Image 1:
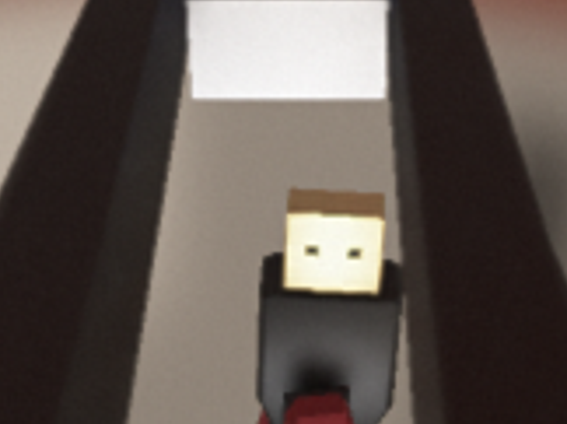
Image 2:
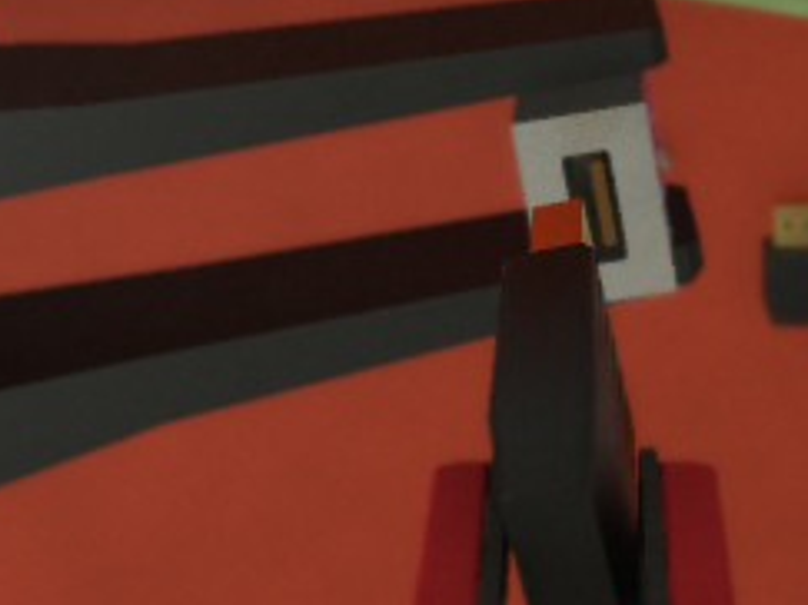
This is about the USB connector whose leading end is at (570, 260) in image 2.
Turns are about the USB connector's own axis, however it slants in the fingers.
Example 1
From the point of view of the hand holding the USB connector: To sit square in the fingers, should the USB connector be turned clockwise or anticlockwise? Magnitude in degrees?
12° clockwise
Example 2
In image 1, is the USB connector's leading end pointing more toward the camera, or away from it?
Toward
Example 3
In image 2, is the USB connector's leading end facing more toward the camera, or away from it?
Away
